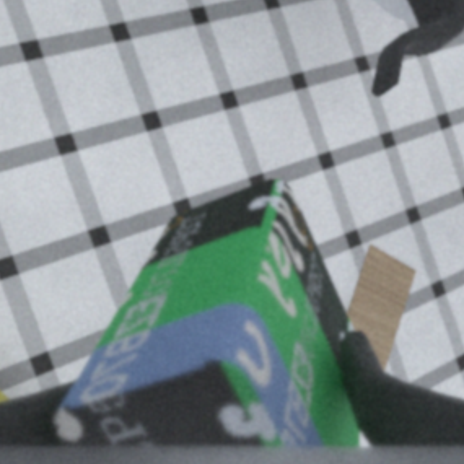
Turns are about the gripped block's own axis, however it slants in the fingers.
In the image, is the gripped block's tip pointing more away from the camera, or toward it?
away
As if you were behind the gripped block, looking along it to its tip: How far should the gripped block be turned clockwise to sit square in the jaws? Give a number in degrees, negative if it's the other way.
24.6
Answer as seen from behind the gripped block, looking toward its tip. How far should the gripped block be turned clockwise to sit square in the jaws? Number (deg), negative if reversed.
24.6
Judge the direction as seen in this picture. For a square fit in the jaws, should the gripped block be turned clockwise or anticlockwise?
clockwise
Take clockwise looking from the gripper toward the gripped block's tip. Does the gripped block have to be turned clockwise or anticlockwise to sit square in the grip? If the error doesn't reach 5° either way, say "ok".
clockwise
